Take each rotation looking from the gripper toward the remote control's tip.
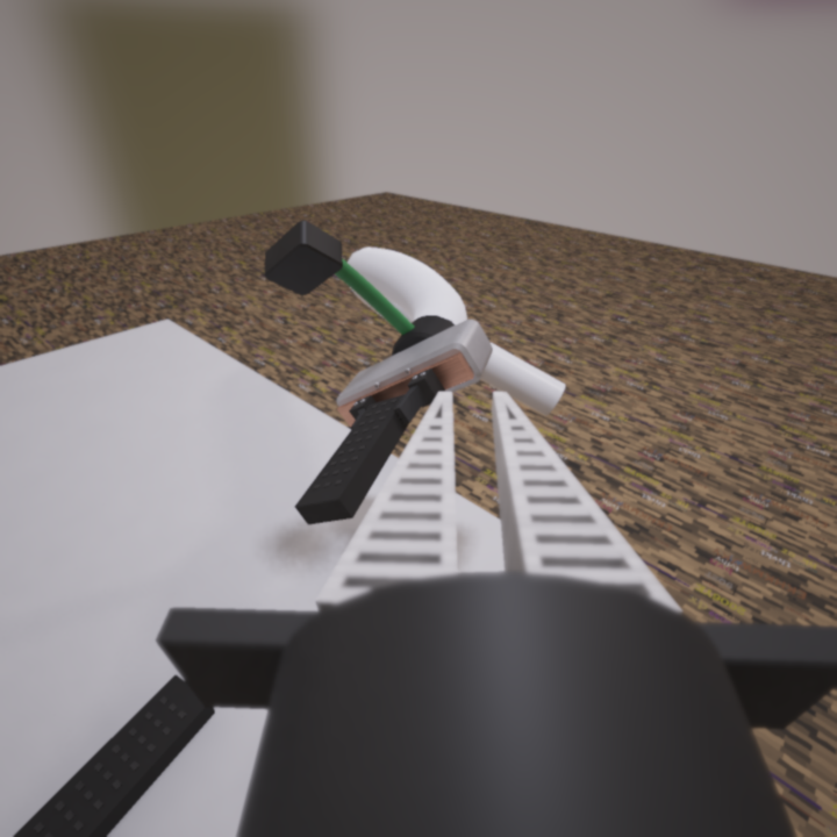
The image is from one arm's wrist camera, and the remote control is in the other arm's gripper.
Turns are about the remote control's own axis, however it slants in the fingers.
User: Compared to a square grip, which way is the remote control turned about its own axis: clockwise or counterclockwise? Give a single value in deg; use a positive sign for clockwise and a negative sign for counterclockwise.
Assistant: -6
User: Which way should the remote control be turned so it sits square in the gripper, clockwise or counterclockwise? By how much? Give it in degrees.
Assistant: 6° clockwise
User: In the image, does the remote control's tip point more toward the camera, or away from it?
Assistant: toward
